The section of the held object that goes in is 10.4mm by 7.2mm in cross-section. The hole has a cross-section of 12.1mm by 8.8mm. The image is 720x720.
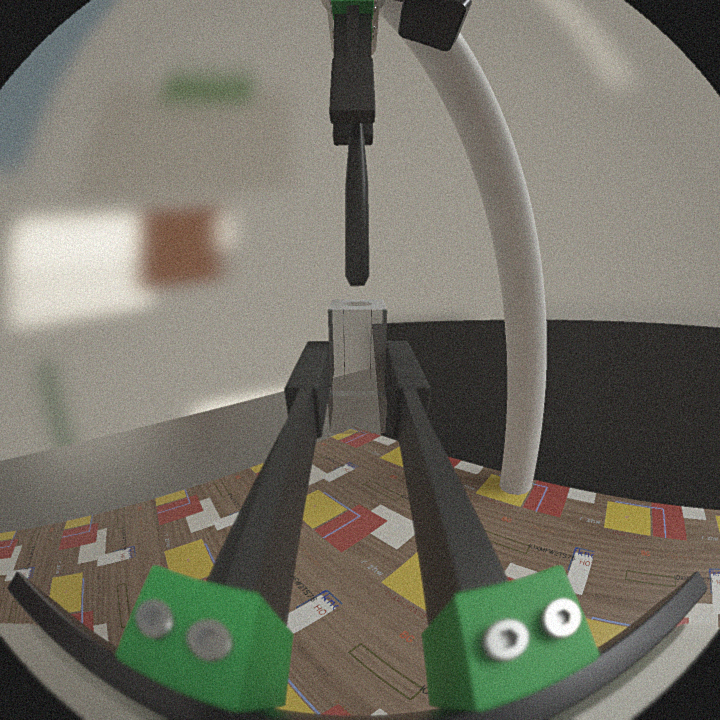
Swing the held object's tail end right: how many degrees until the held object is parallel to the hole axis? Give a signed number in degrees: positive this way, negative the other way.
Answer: 0
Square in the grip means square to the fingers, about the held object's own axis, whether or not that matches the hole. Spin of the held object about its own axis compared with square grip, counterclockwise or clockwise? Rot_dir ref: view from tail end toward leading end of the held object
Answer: clockwise
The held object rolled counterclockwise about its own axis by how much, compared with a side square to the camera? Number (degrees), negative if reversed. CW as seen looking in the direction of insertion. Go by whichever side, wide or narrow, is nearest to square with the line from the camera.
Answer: -27
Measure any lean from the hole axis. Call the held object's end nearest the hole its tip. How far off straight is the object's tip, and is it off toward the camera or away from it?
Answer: 13°, toward the camera
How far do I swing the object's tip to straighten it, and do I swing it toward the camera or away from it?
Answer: 13°, away from the camera
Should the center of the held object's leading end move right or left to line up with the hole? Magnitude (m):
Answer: 0.0001 m right
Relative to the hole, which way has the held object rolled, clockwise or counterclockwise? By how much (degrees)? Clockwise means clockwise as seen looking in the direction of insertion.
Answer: 27 degrees clockwise
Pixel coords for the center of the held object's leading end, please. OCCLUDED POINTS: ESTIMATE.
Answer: [357, 285]
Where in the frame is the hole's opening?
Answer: [357, 303]
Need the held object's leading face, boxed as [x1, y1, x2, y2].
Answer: [350, 285, 364, 286]
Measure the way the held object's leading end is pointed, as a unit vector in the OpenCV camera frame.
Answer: [0.01, 0.98, 0.19]
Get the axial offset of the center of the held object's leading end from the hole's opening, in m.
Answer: 0.0075
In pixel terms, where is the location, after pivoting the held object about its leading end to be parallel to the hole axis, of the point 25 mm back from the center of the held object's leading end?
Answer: [357, 225]
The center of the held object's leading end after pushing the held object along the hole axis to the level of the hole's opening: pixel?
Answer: [357, 303]
